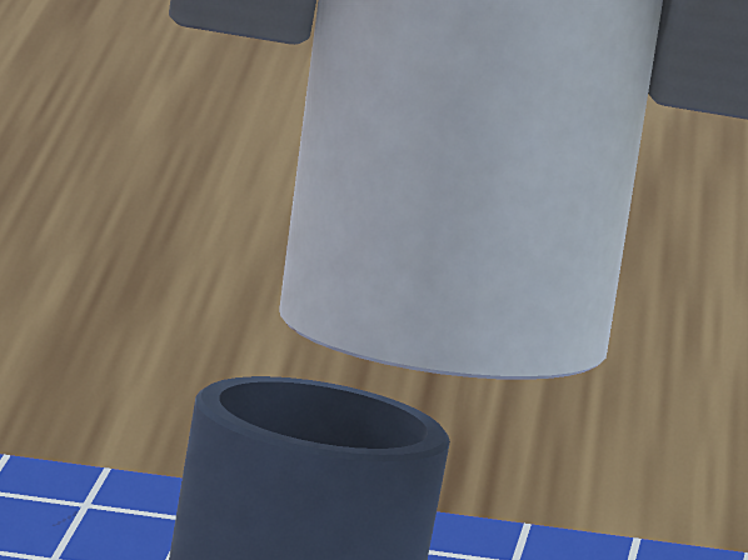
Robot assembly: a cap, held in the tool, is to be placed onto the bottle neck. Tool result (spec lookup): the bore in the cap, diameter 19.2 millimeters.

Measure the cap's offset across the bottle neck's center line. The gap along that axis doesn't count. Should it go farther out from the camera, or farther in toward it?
Farther out from the camera, 4.6 mm.
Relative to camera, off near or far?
Near
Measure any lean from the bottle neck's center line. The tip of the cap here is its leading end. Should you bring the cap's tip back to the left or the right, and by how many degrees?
The left, 3°
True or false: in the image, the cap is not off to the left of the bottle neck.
True
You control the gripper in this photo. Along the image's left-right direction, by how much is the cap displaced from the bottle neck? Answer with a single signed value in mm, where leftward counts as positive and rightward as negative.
-6.9 mm
